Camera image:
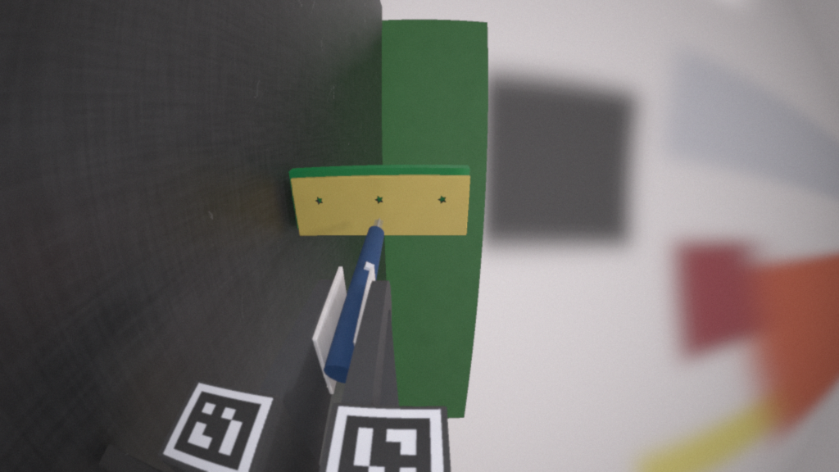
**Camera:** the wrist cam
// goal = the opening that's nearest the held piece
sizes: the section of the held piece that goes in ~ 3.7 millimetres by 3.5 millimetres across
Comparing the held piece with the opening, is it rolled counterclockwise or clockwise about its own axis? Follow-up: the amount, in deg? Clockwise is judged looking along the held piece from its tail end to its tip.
Unclear from this view: somewhere between 48.0° clockwise and 18.0° clockwise. A closer look or another angle would help.
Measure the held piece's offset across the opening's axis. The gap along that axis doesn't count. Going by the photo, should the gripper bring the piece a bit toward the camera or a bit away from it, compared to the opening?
A bit toward the camera, 7 mm.
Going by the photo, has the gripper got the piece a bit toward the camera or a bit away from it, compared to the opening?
A bit away from the camera, 7 mm.
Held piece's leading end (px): (379, 221)
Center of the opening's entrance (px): (379, 199)
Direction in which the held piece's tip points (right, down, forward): [0.00, -0.46, 0.89]
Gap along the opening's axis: 6 mm
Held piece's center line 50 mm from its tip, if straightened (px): (361, 292)
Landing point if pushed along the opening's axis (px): (380, 215)
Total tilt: 0.0°
